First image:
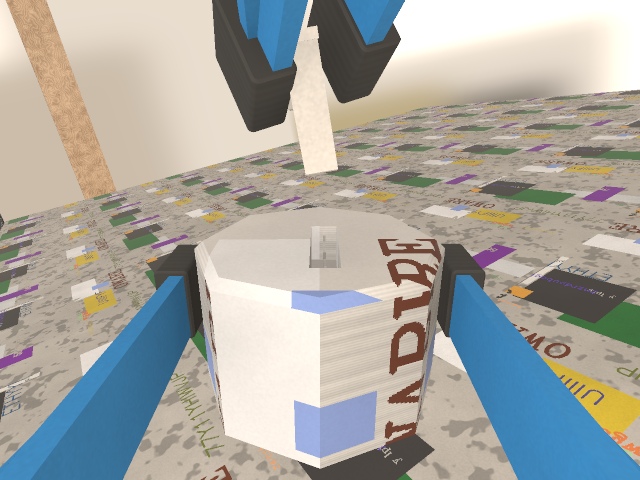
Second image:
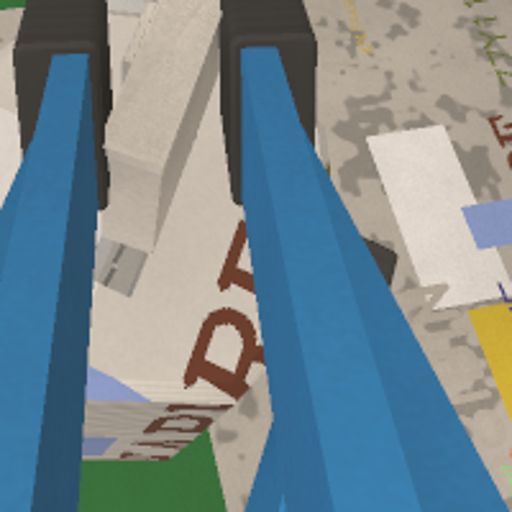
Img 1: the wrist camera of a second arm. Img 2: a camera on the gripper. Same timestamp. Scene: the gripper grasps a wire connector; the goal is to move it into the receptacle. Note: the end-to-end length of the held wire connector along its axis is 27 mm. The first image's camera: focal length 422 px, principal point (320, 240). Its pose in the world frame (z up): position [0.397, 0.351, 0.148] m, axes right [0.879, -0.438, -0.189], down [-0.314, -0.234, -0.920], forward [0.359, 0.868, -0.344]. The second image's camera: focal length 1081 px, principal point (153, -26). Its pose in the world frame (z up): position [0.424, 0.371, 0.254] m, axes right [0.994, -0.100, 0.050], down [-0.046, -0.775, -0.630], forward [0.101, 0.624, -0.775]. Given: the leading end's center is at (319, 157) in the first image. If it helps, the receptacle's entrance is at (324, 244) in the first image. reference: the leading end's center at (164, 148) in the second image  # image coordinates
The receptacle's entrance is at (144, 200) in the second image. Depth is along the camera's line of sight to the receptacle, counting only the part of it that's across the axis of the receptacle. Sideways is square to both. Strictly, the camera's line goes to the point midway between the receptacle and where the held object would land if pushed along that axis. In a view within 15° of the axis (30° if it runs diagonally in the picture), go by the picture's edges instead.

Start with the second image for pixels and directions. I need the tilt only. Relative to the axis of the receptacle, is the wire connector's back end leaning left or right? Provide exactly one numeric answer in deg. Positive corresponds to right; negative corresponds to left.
-9
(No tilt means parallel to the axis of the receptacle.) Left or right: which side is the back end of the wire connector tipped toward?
Left
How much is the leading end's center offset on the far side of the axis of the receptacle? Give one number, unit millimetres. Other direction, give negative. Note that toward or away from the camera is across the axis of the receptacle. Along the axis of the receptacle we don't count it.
-3.3
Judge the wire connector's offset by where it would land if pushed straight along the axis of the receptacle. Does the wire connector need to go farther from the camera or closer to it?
Farther from the camera, by 3.3 mm.
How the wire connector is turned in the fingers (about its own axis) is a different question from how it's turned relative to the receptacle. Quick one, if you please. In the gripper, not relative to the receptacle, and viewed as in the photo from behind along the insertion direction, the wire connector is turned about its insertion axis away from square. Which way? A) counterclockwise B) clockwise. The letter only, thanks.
B
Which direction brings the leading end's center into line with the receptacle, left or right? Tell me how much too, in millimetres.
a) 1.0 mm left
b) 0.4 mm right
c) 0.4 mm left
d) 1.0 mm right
d
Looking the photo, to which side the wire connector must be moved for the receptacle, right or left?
Right
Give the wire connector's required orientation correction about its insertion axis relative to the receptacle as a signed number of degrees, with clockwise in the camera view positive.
2°
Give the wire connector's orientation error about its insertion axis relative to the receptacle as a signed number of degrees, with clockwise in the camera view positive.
-2°
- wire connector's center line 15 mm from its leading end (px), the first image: (307, 90)
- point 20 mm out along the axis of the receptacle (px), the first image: (324, 168)
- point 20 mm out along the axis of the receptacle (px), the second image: (175, 142)
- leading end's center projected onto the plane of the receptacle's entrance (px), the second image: (128, 215)
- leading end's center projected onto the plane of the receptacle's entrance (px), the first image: (319, 249)
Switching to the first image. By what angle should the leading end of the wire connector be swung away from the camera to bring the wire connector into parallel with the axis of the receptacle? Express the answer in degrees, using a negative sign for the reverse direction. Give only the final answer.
-3
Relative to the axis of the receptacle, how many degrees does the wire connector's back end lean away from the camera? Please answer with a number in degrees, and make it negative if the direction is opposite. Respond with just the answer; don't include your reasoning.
-3
